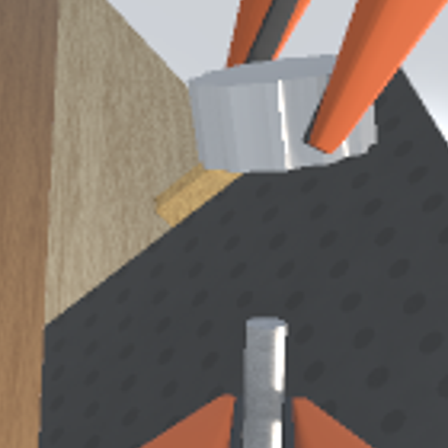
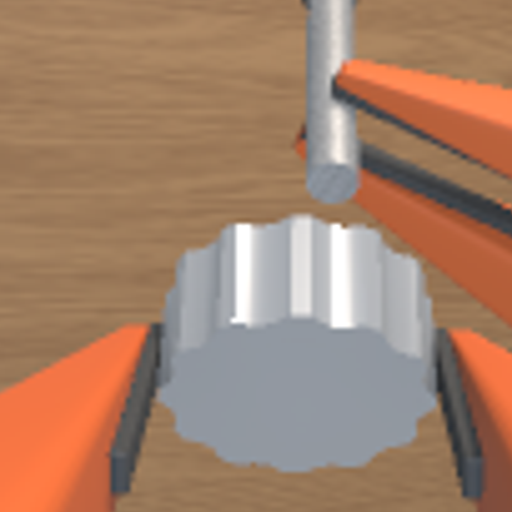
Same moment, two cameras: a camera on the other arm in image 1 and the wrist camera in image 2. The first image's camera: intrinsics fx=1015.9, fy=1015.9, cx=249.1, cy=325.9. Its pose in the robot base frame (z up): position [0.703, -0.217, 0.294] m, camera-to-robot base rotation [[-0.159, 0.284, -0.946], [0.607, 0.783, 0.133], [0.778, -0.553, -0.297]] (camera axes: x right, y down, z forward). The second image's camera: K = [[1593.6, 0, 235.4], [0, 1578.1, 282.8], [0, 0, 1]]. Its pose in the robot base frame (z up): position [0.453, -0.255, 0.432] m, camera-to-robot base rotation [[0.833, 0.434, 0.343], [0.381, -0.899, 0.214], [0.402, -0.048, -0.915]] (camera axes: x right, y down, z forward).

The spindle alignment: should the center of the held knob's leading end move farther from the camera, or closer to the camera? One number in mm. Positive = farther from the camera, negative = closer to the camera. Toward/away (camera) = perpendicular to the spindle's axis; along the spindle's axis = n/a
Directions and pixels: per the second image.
+5.3

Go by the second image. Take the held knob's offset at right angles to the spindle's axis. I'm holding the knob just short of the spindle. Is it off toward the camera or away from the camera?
It's off toward the camera.

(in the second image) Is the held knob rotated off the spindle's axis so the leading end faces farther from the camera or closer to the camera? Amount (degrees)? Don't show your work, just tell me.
closer, 9.6 degrees

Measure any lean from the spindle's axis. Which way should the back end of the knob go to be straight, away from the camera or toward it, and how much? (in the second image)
Toward the camera, 9.6 degrees.

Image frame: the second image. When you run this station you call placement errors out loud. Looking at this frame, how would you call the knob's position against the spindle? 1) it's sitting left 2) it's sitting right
1

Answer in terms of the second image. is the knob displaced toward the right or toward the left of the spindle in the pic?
toward the left
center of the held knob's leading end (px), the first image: (287, 151)
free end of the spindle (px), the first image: (266, 323)
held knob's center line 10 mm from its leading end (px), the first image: (280, 93)
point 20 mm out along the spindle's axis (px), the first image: (269, 212)
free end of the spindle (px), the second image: (332, 182)
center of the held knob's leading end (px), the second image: (298, 302)
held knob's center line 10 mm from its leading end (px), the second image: (297, 370)
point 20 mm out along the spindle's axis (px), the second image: (333, 281)
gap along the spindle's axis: 29.7 mm
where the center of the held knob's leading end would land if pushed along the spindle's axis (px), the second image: (300, 151)
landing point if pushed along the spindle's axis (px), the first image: (281, 313)

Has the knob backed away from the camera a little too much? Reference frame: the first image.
Yes

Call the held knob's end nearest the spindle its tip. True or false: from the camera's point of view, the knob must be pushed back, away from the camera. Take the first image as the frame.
False
